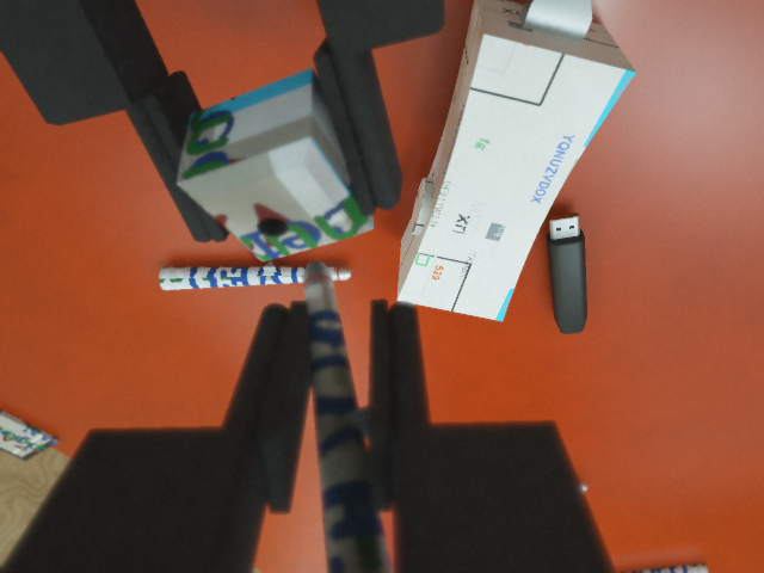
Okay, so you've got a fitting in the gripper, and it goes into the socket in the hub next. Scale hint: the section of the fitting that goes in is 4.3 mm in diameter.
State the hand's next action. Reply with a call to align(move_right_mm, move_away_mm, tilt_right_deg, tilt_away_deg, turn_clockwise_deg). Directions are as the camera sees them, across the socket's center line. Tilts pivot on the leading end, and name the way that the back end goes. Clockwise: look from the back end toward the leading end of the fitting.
align(-6.5, -0.1, -6, 9, 0)
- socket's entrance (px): [272, 227]
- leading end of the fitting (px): [315, 266]
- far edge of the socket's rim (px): [272, 236]
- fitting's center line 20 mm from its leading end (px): [332, 386]
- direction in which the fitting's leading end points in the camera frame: [-0.18, -0.77, 0.62]
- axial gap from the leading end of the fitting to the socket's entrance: 6.7 mm
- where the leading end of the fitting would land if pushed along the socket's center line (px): [315, 230]
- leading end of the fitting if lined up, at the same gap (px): [270, 264]
